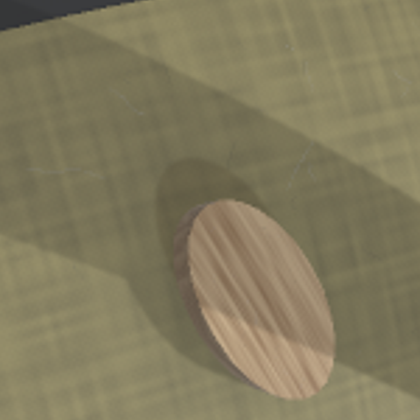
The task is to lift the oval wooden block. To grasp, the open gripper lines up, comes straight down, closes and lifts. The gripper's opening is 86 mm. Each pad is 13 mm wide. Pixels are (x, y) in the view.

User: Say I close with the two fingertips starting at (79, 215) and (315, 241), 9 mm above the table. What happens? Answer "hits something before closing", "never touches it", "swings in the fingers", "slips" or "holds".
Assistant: slips
